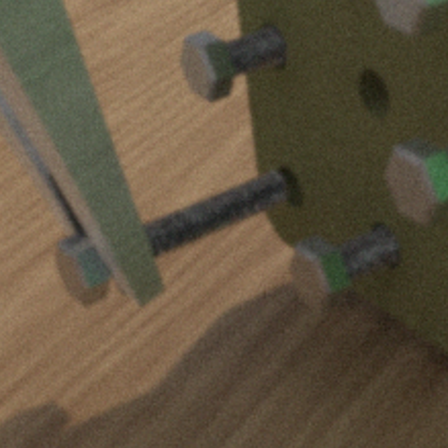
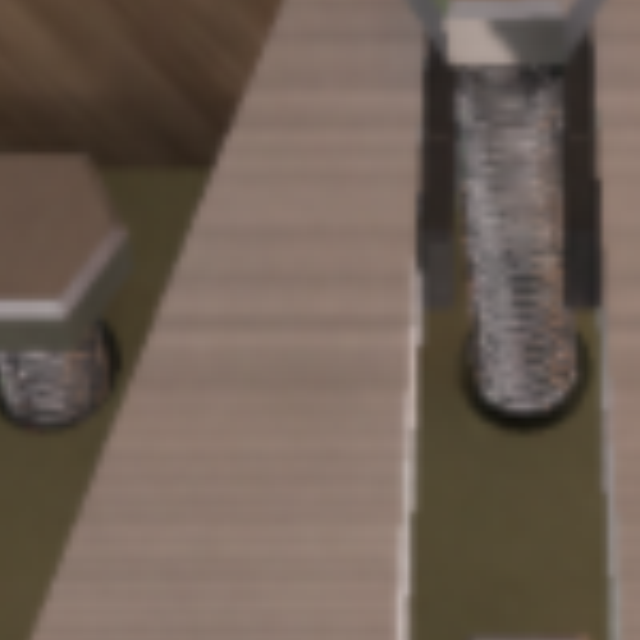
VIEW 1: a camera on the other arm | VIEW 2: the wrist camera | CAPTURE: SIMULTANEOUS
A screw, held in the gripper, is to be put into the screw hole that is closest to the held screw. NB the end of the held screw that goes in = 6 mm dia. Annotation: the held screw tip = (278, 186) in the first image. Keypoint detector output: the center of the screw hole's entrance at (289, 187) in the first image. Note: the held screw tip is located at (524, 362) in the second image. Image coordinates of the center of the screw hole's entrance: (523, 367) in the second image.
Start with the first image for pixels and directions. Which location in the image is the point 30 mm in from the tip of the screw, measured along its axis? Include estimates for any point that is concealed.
(115, 256)

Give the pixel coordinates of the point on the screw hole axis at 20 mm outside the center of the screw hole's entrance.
(182, 228)

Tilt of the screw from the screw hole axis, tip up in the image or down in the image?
up

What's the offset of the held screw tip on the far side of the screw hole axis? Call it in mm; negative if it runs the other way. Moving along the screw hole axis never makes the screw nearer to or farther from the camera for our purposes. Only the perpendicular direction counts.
-0.4

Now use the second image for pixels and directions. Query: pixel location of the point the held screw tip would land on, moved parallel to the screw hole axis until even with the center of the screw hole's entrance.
(524, 381)

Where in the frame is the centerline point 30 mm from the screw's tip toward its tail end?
(509, 27)

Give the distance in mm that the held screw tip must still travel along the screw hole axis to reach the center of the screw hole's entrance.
2.0 mm

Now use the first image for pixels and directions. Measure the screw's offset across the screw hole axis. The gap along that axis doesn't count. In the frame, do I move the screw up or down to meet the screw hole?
down

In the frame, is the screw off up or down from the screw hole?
up

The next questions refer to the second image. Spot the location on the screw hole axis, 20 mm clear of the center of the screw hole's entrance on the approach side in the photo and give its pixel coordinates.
(525, 164)

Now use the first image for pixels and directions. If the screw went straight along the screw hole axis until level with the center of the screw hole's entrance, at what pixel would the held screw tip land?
(289, 182)

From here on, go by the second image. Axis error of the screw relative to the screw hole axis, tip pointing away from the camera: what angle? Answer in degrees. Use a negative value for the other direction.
-1

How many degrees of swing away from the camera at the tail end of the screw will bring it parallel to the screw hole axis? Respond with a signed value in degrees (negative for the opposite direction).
-1
